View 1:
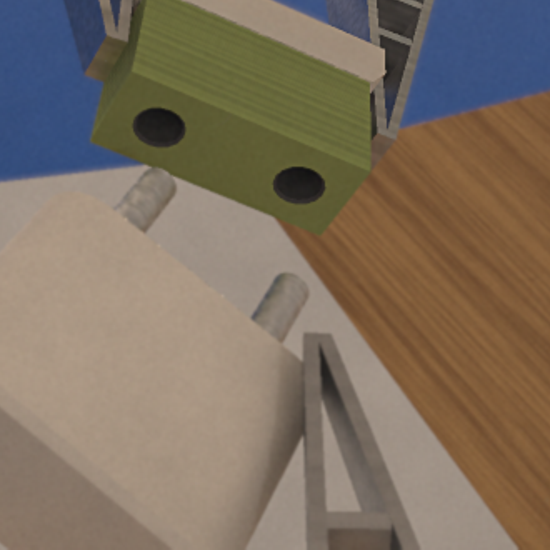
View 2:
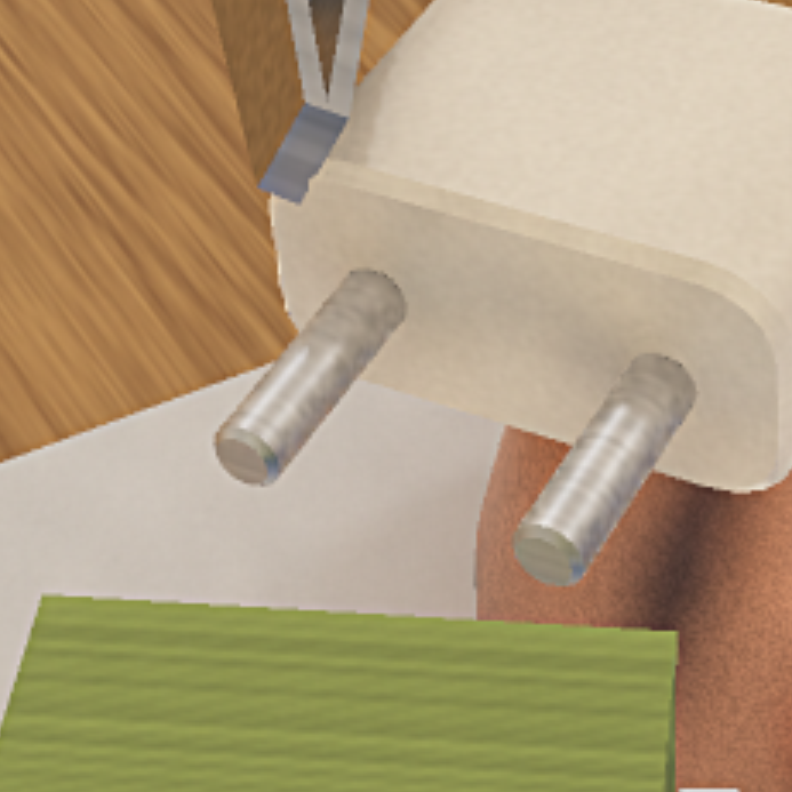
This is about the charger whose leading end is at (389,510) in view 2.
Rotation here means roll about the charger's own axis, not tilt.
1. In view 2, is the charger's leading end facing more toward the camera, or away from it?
toward
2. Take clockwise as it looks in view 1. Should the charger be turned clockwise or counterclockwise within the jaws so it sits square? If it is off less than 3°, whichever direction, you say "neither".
counterclockwise
